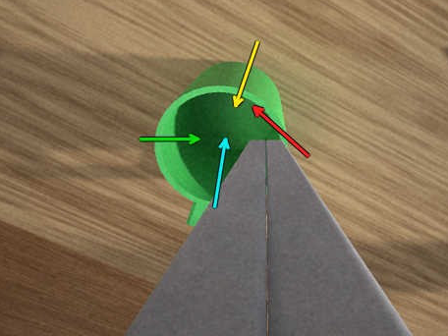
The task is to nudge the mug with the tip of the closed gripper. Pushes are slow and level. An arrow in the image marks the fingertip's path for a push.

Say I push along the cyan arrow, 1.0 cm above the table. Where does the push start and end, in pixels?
From (214, 206) to (225, 139)

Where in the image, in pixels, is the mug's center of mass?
(227, 130)

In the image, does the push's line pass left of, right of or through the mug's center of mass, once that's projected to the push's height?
Through it

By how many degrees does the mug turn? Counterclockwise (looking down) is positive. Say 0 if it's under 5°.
0
